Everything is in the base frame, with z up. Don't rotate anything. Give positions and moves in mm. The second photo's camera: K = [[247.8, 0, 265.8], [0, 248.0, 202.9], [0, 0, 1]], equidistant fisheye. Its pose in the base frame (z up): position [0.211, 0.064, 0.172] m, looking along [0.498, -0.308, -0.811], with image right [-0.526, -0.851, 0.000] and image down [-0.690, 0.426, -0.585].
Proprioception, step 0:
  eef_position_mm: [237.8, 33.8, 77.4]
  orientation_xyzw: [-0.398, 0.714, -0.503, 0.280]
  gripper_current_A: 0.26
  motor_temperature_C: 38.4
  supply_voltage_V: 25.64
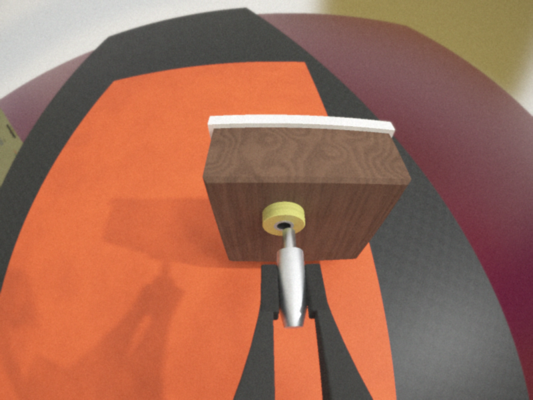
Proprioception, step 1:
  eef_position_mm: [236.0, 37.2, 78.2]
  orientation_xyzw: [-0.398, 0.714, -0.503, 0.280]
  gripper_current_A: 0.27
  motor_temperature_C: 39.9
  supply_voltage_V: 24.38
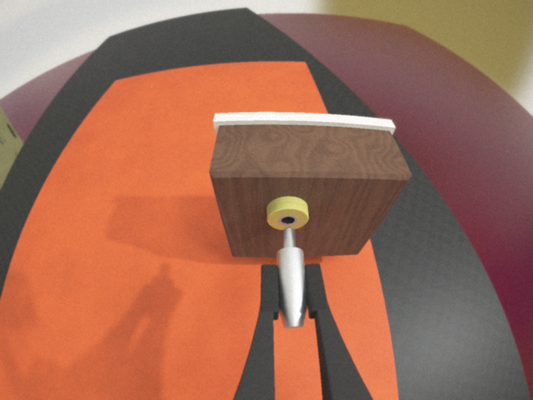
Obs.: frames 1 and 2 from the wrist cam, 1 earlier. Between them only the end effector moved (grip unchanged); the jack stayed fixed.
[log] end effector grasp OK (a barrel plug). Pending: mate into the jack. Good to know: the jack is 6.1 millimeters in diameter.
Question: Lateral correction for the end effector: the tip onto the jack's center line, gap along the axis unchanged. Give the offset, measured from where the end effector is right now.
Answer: [0.0, 0.0, -0.2]
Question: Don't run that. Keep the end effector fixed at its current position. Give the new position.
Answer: [236.0, 37.2, 78.2]
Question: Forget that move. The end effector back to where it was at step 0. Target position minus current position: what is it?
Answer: [1.8, -3.4, -0.8]
